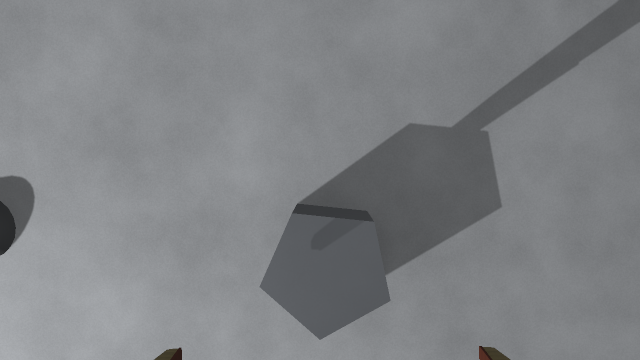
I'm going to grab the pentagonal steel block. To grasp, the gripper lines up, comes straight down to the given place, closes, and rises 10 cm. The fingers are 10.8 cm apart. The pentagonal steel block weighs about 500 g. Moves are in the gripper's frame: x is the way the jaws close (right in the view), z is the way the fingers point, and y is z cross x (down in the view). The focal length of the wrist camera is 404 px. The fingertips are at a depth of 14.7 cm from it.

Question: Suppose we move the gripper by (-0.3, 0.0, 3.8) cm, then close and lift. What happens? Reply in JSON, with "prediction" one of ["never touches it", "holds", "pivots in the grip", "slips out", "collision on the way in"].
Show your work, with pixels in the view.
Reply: Open fingertips: (204, 312) and (440, 310)
Their height above the table: 2.0 cm
Way in: clear.
The fingers overlap it by 1.1 cm from their tips.
They meet a corner or a slope.
That's too steep for friction to hold.
Answer: {"prediction": "slips out"}
